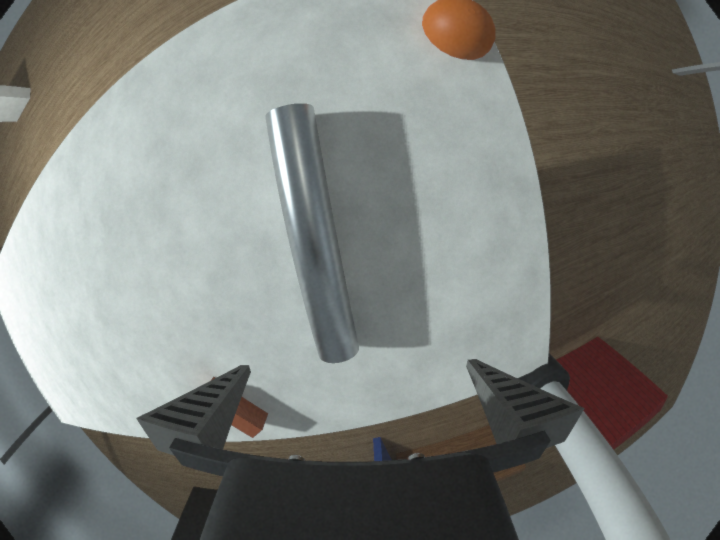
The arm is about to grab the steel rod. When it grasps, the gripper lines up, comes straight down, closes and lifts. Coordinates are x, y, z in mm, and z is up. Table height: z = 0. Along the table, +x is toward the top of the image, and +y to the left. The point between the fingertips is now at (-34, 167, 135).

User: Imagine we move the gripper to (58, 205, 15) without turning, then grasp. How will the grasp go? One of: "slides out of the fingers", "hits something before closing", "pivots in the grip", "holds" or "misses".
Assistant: pivots in the grip
